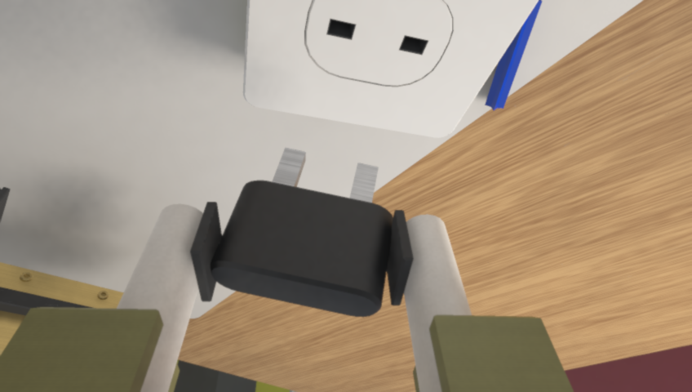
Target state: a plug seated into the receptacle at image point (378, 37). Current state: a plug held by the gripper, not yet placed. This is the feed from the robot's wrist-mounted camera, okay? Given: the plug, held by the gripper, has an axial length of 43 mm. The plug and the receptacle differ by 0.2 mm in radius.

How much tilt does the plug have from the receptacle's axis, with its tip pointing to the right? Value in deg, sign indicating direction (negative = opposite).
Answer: 11

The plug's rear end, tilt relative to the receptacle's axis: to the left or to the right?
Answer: left

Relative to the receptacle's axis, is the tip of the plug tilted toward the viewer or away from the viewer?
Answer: away

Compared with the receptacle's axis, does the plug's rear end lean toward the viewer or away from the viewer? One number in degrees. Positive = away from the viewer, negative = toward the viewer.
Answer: -3

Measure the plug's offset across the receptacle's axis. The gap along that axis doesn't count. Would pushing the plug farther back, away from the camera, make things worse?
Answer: Yes

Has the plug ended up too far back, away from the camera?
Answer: Yes

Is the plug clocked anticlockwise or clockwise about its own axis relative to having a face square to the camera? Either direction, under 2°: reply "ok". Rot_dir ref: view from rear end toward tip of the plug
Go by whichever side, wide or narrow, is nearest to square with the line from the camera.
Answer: anticlockwise

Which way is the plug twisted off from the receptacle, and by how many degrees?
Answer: Counterclockwise, 8°

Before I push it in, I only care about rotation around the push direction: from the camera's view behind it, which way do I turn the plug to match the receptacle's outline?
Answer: Clockwise
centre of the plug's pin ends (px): (331, 160)
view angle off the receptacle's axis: 35°
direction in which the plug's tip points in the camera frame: [0.18, -0.78, 0.60]
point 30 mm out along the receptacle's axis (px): (383, 111)
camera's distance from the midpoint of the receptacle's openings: 13.0 cm
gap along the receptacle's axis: 26.8 mm
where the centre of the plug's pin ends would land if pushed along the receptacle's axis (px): (332, 98)
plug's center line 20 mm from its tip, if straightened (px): (330, 217)
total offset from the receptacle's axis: 27.1 mm
